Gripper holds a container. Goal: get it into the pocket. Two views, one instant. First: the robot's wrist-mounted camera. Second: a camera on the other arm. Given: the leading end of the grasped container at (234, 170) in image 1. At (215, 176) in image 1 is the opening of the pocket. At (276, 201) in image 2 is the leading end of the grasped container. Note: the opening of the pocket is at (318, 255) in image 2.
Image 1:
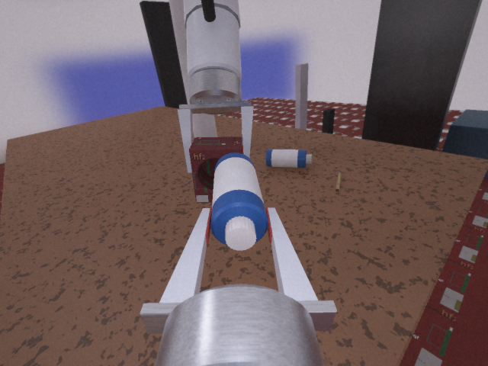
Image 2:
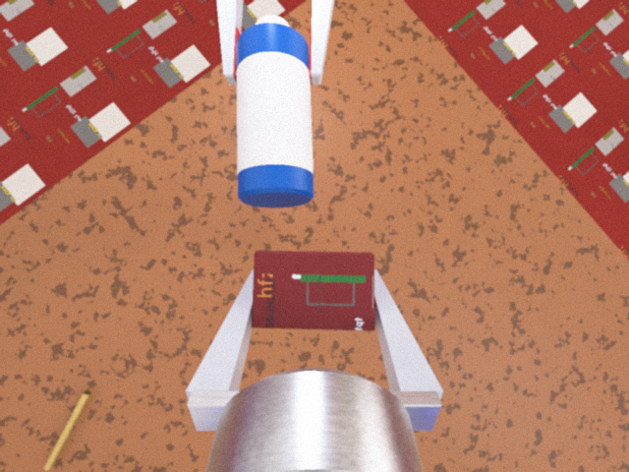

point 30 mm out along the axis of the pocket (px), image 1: (213, 189)
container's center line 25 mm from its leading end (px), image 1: (235, 181)
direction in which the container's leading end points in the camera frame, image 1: [-0.07, -0.50, 0.87]
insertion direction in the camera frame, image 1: [-0.02, -0.50, 0.86]
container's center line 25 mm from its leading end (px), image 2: (275, 158)
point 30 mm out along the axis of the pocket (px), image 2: (319, 207)
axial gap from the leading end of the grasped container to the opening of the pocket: 28.7 mm
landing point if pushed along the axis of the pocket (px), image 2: (274, 252)
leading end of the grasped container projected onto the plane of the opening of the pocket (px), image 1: (235, 159)
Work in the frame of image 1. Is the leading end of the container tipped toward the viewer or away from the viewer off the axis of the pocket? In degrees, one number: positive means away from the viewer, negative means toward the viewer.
1
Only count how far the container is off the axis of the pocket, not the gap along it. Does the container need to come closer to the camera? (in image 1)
No.
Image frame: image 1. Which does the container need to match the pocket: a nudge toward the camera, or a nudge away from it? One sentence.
It needs a nudge away from the camera.
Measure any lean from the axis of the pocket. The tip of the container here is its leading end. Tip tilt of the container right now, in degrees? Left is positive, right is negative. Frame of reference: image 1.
+3°
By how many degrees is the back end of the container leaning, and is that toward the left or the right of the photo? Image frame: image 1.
3°, toward the right.
